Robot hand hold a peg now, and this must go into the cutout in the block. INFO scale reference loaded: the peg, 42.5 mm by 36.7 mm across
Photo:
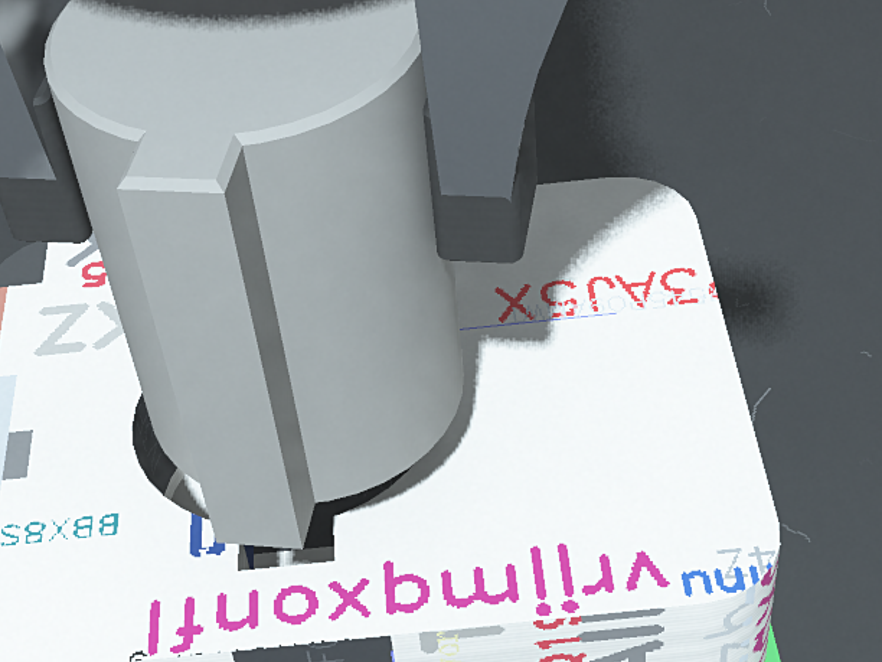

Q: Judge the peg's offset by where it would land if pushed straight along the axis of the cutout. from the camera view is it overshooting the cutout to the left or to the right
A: to the right
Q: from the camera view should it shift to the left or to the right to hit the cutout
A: to the left
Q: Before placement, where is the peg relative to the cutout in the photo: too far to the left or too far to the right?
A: It's too far to the right.
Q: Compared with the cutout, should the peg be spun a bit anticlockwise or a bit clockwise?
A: anticlockwise
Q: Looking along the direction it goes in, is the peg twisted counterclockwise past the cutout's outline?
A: No.
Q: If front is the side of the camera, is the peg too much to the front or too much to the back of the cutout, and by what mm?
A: Too much to the front, 8 mm.
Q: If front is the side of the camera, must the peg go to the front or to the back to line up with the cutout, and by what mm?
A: To the back, 8 mm.
